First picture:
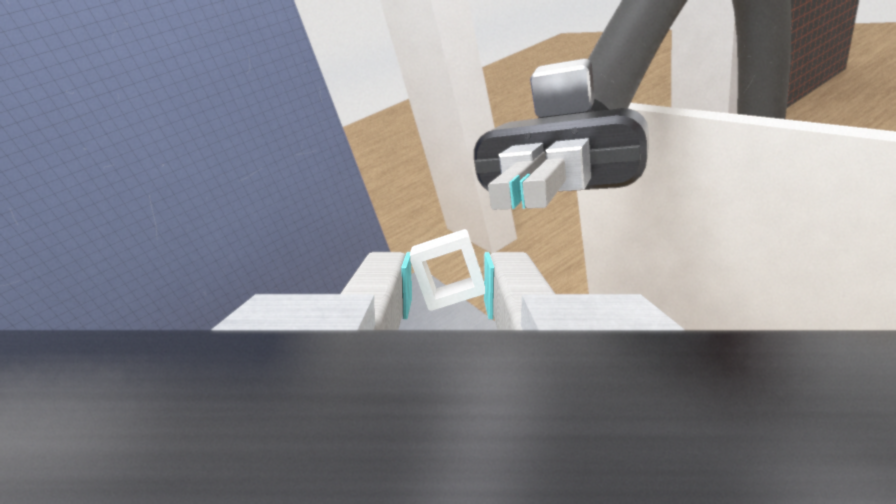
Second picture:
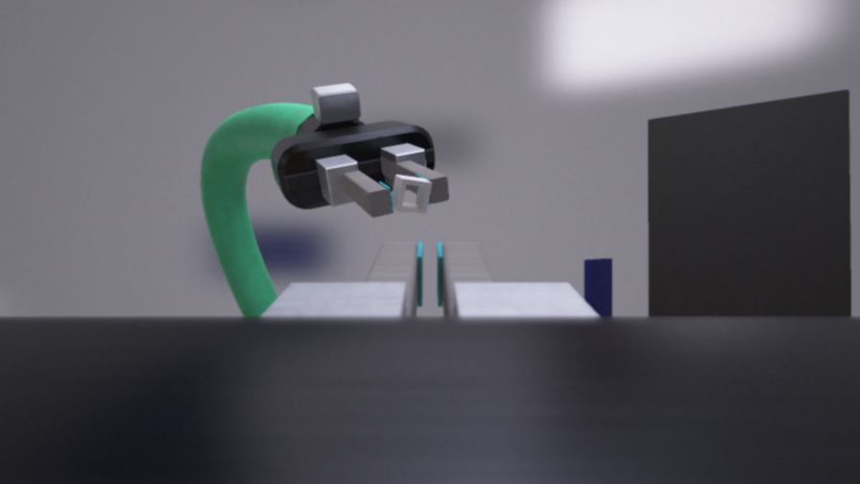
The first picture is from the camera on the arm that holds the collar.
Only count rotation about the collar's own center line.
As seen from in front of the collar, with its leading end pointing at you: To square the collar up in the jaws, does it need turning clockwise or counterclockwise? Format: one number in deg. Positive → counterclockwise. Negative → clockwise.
19
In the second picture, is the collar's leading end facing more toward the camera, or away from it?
Toward
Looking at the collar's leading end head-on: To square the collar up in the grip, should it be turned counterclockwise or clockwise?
Counterclockwise
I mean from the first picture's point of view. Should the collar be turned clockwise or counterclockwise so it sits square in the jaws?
Clockwise
